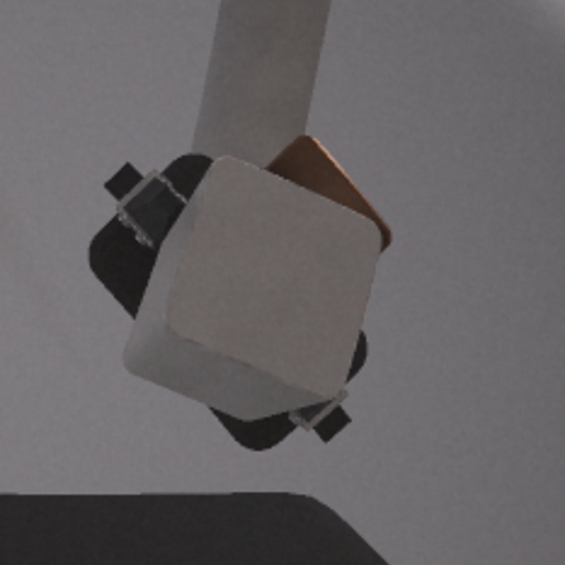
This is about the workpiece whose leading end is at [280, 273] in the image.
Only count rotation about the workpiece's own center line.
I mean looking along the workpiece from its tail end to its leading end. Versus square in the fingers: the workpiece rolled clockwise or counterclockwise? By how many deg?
Clockwise, 28°

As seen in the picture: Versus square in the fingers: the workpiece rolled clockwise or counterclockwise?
Counterclockwise

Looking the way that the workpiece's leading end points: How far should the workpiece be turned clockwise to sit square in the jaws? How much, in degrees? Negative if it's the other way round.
-28

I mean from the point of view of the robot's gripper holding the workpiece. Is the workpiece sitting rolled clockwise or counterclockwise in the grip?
Clockwise
